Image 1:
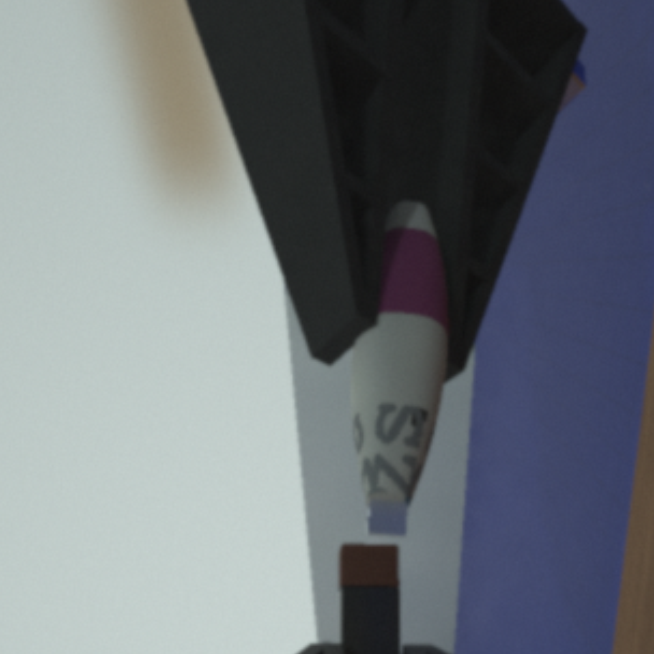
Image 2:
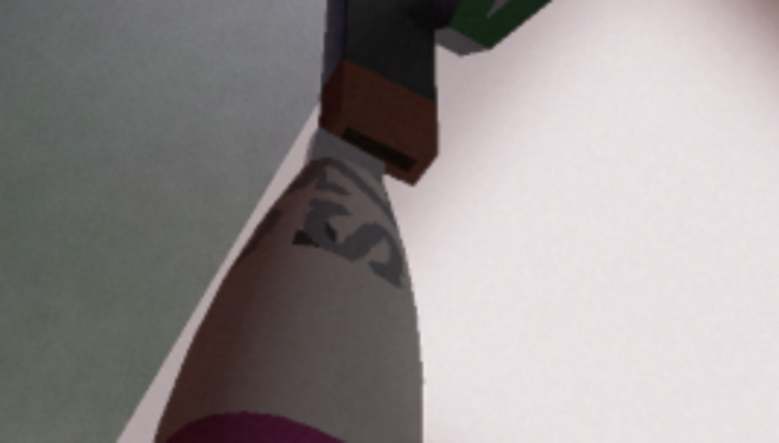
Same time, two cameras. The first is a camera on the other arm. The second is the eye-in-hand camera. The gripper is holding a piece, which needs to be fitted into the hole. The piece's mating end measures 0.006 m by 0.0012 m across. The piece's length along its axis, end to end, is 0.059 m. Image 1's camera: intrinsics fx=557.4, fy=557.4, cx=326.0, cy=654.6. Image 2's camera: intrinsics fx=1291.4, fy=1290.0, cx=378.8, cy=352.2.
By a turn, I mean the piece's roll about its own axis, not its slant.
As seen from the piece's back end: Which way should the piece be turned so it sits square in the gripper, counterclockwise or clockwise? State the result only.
counterclockwise
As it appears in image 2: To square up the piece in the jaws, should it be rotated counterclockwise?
yes
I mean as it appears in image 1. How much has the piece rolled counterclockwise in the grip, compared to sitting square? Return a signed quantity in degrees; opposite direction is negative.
+32
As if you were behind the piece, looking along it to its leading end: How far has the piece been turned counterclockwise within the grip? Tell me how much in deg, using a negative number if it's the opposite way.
-32
